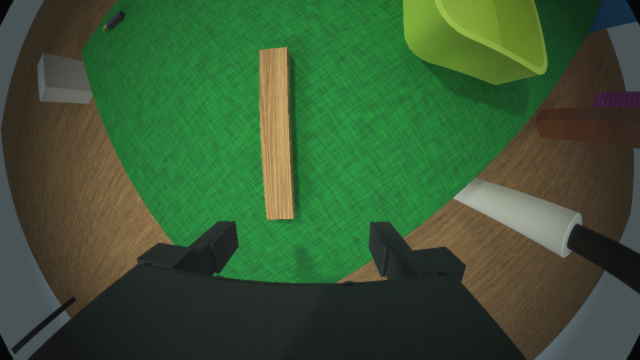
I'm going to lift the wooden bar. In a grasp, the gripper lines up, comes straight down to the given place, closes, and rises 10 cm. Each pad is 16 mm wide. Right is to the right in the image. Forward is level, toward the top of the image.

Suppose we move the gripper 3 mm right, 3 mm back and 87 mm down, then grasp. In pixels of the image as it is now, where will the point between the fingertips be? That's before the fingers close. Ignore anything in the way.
(312, 198)

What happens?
A finger hits the wooden bar on the way in.
